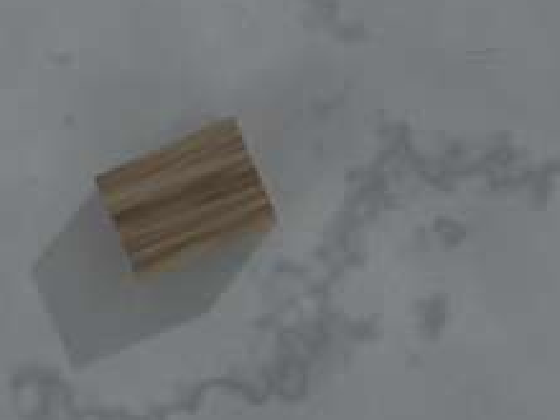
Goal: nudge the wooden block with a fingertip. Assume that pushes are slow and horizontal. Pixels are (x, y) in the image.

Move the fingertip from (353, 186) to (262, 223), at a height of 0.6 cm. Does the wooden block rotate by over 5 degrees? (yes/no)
yes
